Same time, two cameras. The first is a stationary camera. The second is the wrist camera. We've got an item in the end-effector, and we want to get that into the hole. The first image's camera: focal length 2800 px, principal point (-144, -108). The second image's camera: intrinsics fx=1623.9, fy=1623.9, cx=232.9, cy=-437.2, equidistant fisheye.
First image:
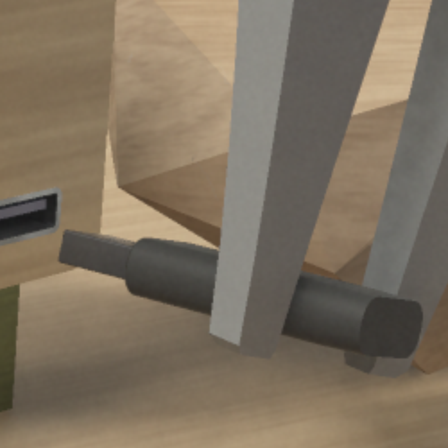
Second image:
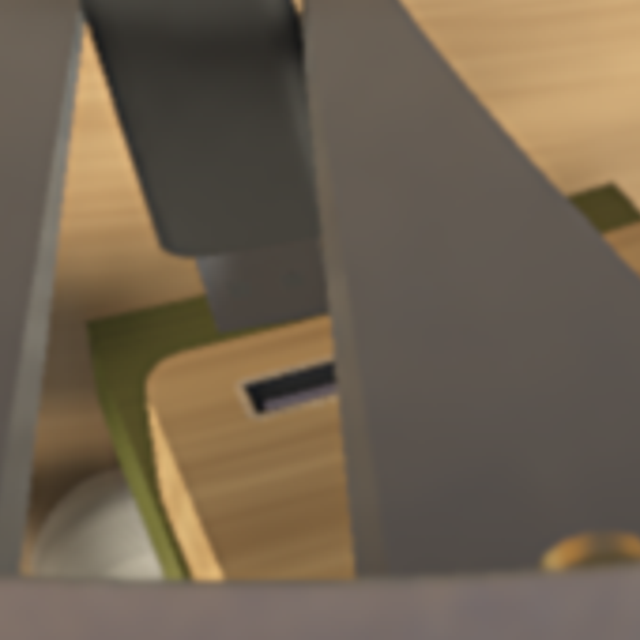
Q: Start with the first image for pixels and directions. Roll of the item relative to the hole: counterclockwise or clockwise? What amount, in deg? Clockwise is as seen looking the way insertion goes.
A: 16° clockwise
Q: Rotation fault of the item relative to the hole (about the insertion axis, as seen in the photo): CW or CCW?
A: CW
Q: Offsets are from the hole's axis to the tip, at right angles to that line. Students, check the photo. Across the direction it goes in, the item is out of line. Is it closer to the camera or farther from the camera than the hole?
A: Farther
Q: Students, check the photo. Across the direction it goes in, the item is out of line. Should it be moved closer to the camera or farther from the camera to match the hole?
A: Closer
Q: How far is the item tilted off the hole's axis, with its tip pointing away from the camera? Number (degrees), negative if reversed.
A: -8
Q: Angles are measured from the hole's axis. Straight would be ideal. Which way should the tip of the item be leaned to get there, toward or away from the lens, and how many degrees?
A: Away from the lens, 8°
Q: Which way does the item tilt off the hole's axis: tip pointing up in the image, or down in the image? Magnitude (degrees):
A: 4° down
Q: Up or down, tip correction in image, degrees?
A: Up 4°
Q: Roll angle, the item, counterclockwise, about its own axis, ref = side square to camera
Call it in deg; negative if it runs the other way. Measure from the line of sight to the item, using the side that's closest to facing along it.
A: 4
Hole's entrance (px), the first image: (25, 217)
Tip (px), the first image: (83, 248)
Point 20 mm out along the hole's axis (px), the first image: (133, 255)
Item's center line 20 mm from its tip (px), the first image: (210, 281)
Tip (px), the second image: (277, 309)
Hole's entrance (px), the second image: (307, 384)
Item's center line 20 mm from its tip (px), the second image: (234, 161)
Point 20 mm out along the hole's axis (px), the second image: (297, 236)
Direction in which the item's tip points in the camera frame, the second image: [0.22, 0.93, 0.30]
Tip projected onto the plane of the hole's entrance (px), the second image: (282, 375)
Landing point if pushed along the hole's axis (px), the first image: (33, 230)
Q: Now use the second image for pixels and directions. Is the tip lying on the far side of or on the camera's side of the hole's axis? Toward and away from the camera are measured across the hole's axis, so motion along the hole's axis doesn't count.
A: Far side
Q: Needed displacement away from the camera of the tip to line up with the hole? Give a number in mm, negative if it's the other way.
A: -1.7
